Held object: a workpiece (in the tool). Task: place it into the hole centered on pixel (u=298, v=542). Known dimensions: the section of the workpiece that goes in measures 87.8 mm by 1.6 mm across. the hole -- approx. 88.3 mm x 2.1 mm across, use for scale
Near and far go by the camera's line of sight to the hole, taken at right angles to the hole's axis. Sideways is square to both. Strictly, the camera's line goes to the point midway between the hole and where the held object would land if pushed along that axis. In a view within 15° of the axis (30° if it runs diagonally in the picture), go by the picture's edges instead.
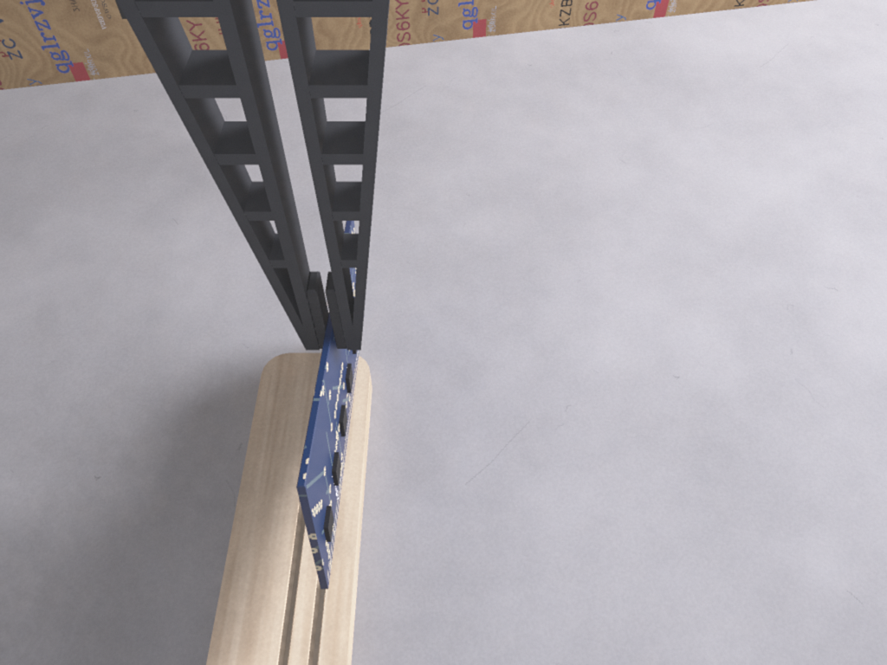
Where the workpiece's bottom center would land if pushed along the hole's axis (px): (349, 444)
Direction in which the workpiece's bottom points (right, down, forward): [0.00, 0.74, 0.67]
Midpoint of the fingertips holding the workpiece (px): (334, 339)
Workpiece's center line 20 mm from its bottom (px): (338, 375)
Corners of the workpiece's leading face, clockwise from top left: (358, 321), (363, 321), (329, 580), (322, 580)
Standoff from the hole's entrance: 7.9 mm
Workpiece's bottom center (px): (346, 429)
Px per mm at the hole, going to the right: 4.3
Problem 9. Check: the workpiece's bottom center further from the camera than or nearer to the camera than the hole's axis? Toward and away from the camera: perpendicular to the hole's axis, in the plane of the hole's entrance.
Further
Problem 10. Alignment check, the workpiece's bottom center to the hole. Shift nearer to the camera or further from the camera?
Nearer
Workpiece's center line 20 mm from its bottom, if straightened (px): (336, 386)
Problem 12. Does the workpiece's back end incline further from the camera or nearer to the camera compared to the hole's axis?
Further
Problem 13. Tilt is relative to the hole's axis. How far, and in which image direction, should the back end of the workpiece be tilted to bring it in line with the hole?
3.8° to the left
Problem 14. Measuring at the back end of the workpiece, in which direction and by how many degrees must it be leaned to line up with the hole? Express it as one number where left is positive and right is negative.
+3.8°
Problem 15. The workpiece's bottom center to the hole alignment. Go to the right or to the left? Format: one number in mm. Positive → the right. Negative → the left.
-19.5
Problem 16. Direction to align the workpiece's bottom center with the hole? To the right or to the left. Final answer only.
Left
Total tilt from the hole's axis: 10.2 degrees
